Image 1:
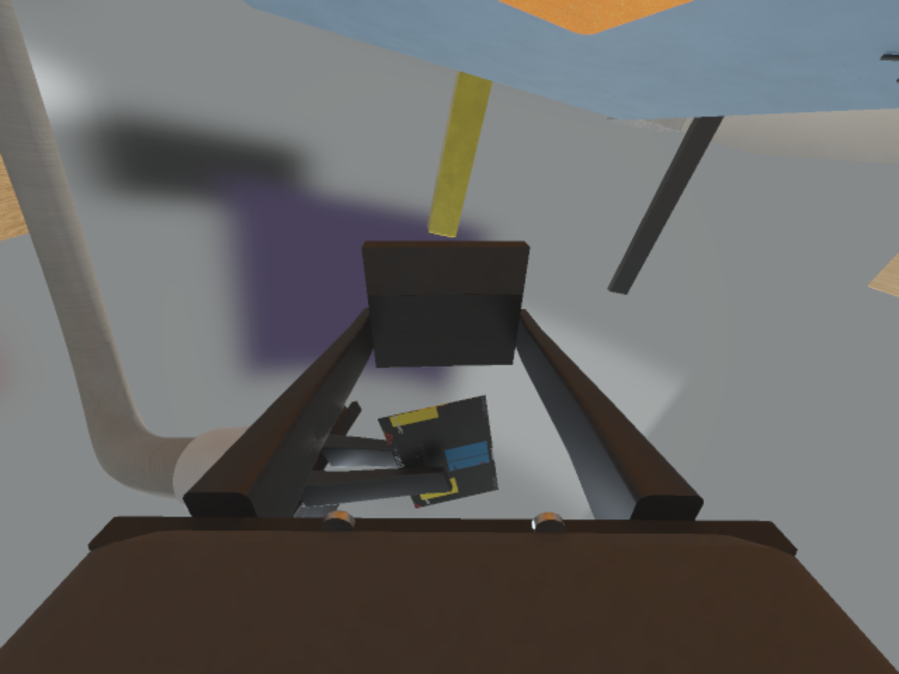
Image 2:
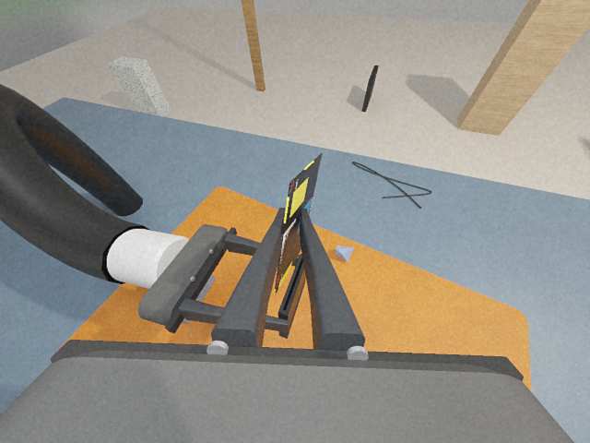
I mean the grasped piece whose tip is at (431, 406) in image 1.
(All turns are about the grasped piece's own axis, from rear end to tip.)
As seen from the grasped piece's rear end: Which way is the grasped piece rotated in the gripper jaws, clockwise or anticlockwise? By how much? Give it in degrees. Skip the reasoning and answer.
clockwise, 21°

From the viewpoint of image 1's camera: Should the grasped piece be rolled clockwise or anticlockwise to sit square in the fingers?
clockwise

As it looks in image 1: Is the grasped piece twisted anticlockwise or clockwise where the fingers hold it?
anticlockwise
